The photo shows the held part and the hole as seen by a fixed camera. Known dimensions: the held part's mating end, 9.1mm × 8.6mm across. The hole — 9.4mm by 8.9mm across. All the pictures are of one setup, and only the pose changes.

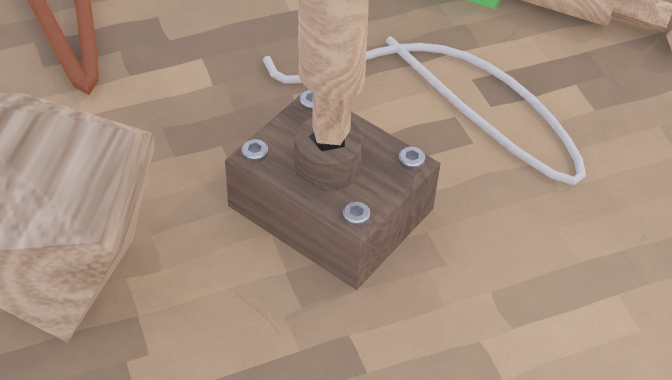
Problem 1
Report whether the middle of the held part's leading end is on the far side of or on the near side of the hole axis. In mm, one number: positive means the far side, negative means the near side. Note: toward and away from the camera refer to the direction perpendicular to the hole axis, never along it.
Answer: -5.3
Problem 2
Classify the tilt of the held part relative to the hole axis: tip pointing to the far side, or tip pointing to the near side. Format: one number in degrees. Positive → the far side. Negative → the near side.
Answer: -6.6
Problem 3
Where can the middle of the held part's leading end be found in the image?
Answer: (330, 134)
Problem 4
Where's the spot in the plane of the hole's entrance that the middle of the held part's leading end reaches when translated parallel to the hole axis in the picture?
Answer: (329, 153)

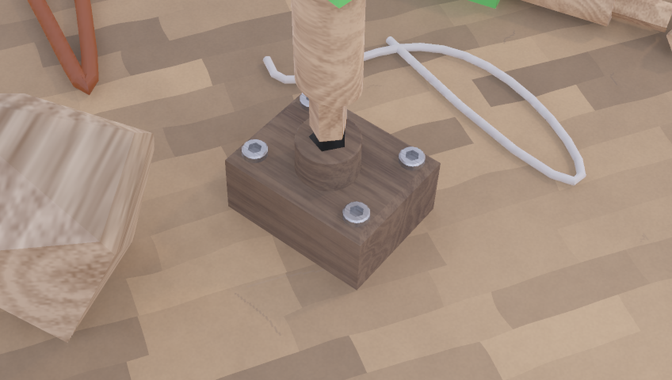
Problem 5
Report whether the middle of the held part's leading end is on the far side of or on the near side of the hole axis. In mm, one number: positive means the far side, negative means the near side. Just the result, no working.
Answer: 0.1
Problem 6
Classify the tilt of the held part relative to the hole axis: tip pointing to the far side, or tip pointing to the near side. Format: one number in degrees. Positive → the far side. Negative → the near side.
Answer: 2.5
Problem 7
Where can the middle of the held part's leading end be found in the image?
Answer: (328, 129)
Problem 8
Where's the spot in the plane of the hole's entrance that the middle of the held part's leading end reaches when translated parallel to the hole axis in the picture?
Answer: (328, 137)

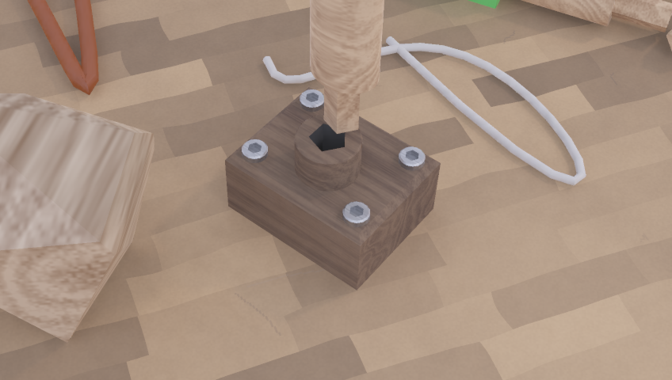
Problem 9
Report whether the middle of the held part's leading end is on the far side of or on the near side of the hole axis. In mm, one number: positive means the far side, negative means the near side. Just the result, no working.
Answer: 5.5
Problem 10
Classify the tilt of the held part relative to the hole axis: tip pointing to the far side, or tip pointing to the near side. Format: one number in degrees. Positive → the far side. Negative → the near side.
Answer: -0.6
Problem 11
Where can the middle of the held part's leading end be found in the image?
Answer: (343, 121)
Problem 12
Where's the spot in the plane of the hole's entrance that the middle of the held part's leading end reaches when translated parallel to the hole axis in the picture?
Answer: (342, 122)

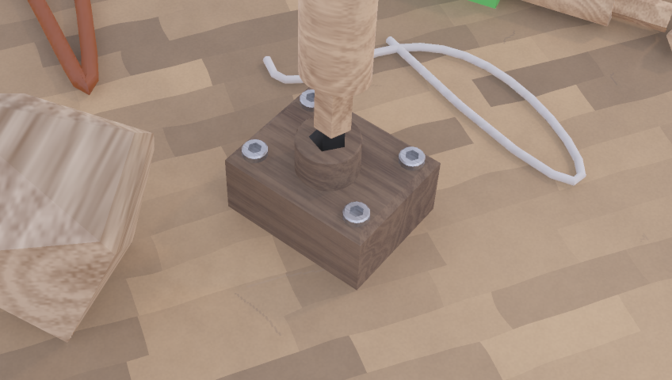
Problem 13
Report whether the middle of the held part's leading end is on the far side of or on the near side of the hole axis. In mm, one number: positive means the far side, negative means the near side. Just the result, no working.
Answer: 1.2
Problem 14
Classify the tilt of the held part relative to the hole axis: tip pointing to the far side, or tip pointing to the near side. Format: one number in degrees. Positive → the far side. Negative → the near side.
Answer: 0.0
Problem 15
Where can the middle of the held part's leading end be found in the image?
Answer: (332, 125)
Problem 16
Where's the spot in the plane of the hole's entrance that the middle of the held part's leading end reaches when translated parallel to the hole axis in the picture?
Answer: (332, 134)

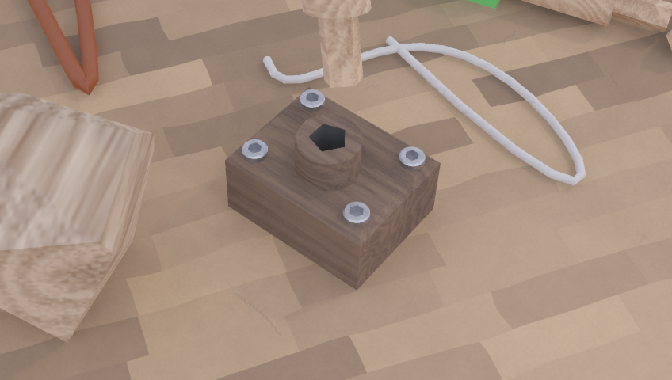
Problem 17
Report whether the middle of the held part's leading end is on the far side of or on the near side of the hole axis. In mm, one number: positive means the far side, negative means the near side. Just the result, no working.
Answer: -2.1
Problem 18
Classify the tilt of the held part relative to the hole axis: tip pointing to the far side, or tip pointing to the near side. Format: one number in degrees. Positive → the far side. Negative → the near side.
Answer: -25.3
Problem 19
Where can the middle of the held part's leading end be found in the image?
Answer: (343, 81)
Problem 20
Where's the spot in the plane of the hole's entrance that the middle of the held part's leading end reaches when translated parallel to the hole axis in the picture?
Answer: (340, 144)

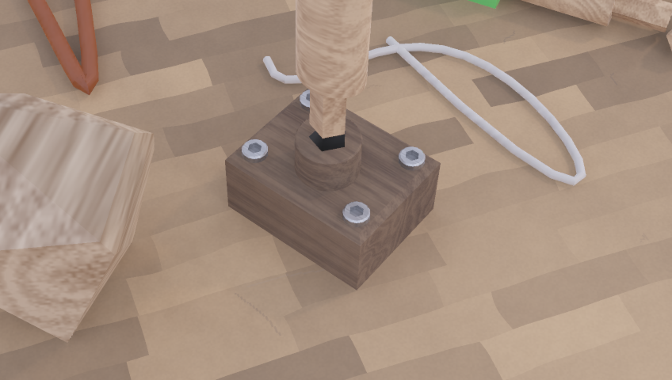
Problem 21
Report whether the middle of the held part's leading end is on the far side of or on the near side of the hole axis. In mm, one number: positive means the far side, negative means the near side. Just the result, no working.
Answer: 0.0
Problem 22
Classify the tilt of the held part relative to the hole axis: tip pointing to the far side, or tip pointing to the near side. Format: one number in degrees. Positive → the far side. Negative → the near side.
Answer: 0.0
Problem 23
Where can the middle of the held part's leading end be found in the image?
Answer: (329, 125)
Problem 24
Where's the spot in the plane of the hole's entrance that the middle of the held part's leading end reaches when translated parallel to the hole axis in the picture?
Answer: (328, 137)

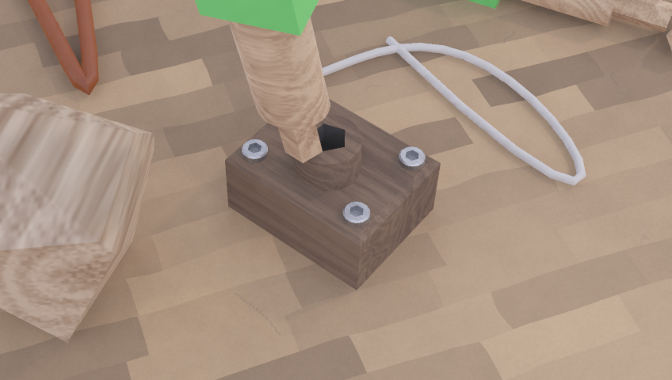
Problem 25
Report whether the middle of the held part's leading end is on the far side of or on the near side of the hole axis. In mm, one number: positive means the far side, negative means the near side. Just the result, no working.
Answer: -4.5
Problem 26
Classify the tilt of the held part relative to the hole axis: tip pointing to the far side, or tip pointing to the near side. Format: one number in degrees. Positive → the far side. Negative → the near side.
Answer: 6.4
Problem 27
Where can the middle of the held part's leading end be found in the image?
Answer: (304, 147)
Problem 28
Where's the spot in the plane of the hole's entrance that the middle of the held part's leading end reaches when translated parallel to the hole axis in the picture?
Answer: (304, 150)

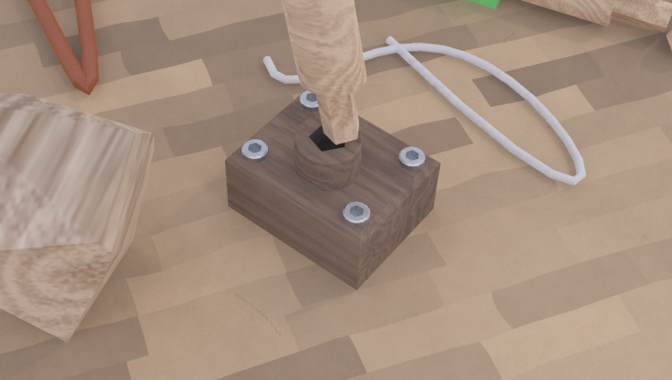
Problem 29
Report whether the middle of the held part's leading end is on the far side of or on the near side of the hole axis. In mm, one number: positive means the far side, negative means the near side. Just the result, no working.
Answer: 0.8
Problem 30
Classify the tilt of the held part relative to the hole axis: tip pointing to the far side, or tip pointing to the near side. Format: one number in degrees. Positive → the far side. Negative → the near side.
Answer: -7.9
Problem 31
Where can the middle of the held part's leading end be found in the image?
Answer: (343, 133)
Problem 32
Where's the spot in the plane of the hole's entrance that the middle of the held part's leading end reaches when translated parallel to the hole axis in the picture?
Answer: (342, 135)
